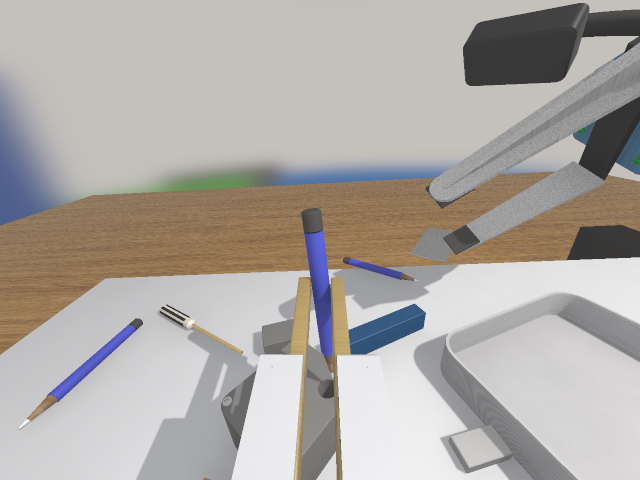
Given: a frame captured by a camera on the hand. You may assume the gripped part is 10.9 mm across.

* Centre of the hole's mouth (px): (327, 388)
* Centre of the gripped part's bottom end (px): (332, 377)
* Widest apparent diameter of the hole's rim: 20 px
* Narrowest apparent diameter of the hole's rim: 19 px
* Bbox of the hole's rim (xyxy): [317, 379, 337, 398]
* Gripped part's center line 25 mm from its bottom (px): (329, 348)
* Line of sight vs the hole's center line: 34°
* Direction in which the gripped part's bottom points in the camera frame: [0.11, 0.94, 0.32]
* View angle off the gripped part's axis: 42°
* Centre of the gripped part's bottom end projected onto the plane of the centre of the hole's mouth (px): (333, 387)
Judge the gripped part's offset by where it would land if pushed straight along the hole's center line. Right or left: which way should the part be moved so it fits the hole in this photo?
left
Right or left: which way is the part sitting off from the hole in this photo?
right
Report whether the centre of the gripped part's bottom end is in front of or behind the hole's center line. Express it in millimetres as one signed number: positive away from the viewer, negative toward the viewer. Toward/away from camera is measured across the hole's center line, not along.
0.8
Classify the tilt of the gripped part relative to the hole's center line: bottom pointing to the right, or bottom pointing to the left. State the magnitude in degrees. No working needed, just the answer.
Right, 3°
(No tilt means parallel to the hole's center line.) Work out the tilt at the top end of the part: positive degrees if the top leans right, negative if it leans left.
-3°
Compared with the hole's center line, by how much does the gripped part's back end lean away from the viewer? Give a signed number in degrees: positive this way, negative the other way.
7
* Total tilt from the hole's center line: 7°
